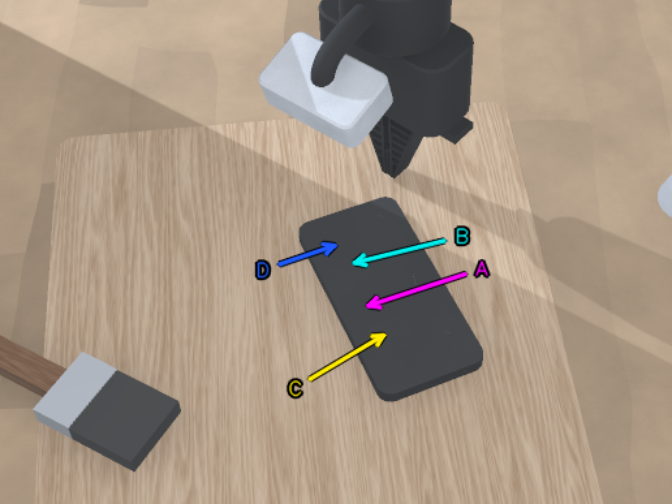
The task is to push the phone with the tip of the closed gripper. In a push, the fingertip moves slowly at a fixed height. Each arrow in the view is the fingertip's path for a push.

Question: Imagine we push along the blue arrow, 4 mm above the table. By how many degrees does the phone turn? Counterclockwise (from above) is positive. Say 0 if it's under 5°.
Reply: -16

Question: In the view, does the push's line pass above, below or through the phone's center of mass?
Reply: Above it

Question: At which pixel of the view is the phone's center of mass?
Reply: [387, 293]

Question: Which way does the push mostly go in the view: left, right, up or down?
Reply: right
